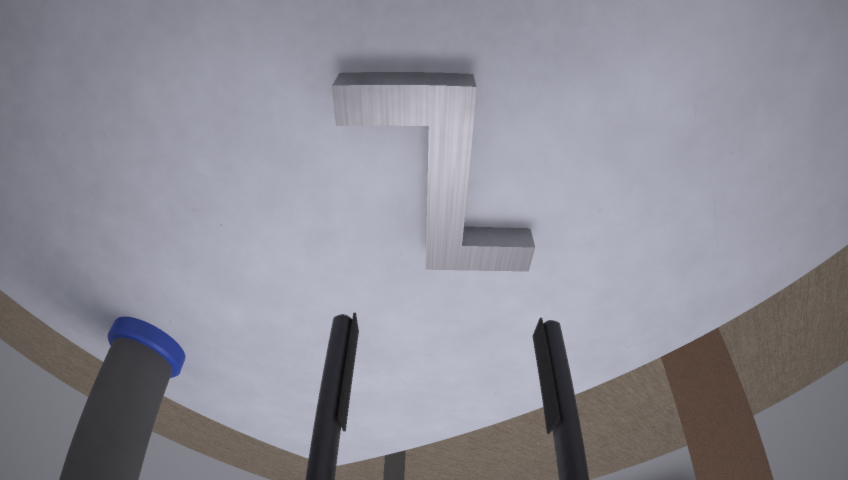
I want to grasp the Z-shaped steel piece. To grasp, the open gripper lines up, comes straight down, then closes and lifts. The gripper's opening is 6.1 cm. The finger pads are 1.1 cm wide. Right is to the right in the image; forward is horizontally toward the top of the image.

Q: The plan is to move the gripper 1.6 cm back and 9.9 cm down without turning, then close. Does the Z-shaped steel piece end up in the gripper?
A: Yes
